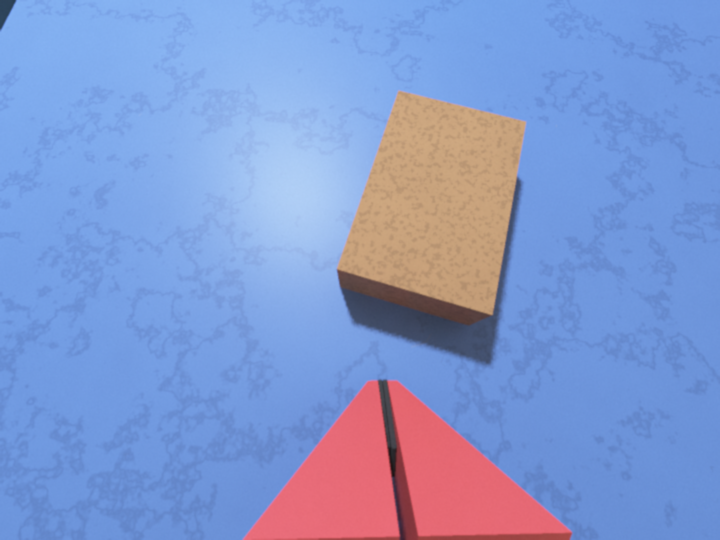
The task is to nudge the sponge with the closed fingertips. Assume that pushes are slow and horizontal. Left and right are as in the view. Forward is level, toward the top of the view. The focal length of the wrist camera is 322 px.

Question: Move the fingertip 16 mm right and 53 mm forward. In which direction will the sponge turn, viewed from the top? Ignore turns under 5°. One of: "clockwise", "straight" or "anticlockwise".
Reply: straight
